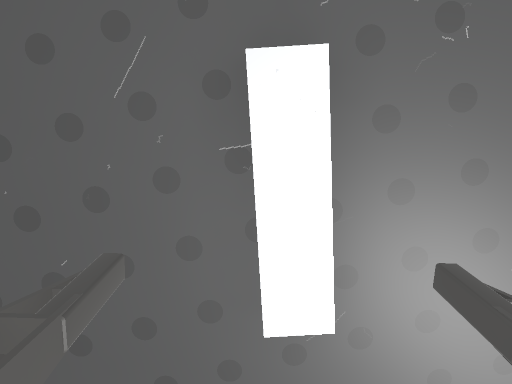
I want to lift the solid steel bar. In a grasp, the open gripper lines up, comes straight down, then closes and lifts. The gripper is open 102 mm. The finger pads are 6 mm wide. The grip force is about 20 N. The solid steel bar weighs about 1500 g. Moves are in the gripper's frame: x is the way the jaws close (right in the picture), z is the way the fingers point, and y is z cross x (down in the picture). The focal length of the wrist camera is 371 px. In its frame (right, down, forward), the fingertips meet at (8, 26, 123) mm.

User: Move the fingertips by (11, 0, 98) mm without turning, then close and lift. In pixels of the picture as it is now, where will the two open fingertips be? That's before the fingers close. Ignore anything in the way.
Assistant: (200, 200) and (373, 205)

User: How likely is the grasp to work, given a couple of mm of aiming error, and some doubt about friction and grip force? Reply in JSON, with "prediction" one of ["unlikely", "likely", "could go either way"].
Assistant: {"prediction": "could go either way"}
